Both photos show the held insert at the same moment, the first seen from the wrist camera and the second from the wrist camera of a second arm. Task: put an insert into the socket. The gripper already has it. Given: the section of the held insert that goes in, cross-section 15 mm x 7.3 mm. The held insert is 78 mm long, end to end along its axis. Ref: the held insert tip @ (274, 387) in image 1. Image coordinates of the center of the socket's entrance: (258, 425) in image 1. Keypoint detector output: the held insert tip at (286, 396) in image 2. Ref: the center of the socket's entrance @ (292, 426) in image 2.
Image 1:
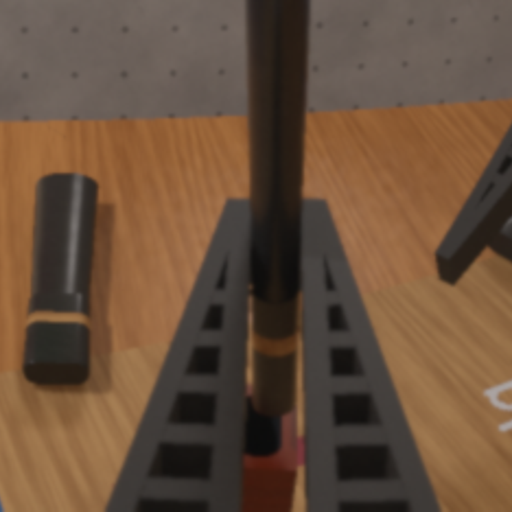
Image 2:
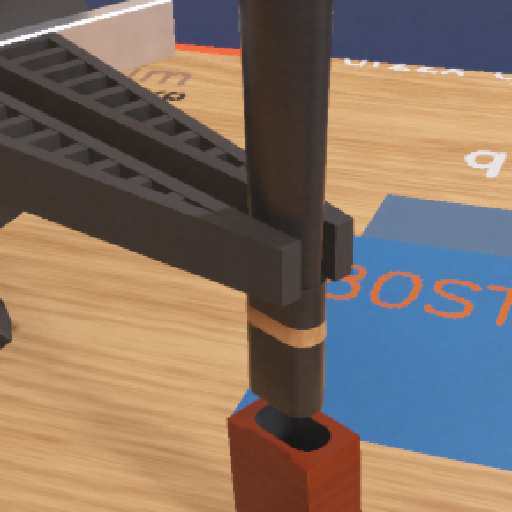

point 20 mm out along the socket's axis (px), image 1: (267, 339)
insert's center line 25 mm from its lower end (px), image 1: (275, 271)
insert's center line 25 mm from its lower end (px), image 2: (285, 267)
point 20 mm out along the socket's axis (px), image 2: (287, 333)
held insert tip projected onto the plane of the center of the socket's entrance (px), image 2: (288, 434)
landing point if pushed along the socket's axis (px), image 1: (270, 421)
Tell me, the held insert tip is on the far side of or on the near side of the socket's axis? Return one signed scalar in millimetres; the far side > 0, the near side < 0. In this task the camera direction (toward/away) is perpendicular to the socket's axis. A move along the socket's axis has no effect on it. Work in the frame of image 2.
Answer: -2.1
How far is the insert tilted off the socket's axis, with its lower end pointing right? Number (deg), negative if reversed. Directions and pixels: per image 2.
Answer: -3
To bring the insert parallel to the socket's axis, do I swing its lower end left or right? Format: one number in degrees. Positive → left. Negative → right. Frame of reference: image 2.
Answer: -3
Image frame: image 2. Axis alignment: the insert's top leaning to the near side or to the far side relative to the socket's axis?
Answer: far side
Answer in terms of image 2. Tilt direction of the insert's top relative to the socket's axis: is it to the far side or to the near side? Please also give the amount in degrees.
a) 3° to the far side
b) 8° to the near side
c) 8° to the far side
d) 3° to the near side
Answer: a
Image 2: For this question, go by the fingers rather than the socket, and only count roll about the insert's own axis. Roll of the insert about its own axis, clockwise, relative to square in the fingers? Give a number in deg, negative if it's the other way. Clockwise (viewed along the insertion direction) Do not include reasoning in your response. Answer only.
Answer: 0
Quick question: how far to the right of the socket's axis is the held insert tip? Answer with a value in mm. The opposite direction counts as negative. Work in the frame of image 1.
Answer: 2.0
